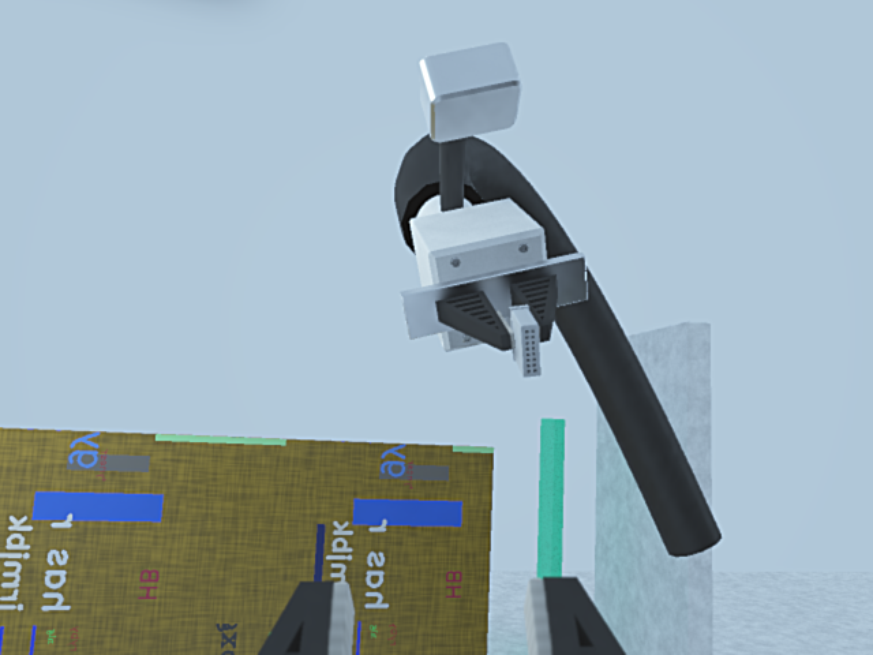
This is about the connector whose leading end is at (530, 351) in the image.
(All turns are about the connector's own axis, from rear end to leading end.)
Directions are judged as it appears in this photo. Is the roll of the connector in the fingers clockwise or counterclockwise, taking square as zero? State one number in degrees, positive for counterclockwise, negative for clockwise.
-5
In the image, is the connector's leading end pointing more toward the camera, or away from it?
Toward
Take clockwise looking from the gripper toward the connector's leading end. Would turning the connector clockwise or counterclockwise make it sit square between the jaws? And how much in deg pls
5° clockwise
